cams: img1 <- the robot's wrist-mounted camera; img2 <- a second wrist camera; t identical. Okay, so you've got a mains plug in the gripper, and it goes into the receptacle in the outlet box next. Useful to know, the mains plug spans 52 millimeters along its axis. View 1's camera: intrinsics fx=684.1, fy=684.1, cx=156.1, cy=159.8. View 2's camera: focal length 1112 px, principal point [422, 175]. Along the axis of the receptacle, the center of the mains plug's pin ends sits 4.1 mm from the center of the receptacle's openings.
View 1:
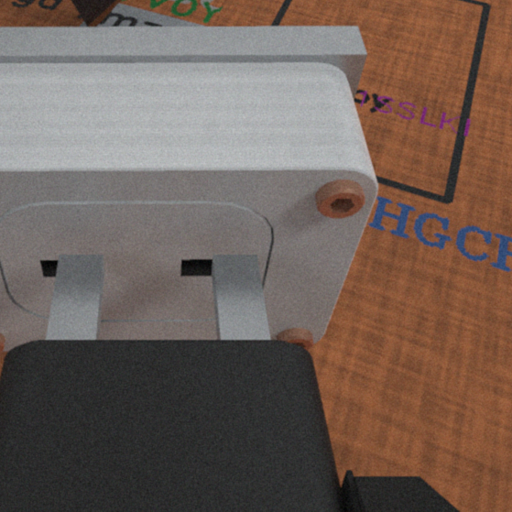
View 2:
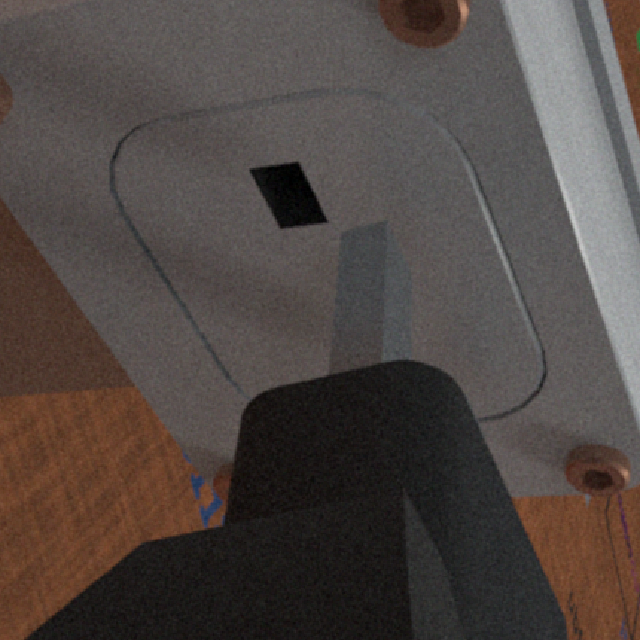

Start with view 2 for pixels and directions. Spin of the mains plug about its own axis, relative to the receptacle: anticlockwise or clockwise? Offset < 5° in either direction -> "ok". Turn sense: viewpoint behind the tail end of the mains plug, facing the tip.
ok
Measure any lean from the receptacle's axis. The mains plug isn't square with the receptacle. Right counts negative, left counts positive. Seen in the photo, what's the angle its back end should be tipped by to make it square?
9.1°
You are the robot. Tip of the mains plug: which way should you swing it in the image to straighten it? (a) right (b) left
a
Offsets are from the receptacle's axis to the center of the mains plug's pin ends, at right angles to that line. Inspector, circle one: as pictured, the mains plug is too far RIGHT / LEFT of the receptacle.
Right
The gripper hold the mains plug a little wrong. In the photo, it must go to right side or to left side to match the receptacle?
Left side
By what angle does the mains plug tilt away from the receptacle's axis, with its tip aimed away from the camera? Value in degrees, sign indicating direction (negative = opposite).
5.8
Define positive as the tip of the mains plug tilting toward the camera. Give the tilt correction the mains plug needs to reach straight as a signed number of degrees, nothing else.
5.8
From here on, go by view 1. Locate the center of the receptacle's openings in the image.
[133, 268]
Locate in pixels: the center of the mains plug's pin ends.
[158, 262]
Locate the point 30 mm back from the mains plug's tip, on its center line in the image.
[158, 458]
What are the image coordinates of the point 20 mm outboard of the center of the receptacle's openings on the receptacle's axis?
[131, 390]
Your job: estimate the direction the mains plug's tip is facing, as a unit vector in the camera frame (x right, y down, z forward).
[0.00, -0.60, 0.80]
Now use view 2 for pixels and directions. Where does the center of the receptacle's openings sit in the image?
[334, 284]
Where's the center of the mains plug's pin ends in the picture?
[419, 338]
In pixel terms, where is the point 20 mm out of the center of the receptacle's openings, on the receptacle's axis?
[275, 465]
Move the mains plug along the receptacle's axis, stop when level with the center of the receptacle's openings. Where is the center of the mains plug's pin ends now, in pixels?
[426, 304]
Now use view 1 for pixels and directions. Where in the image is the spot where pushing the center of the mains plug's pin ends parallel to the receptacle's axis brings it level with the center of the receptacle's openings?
[157, 239]
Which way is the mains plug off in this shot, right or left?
It's off to the right.
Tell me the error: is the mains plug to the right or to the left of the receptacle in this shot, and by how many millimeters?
To the right, 3.7 millimeters
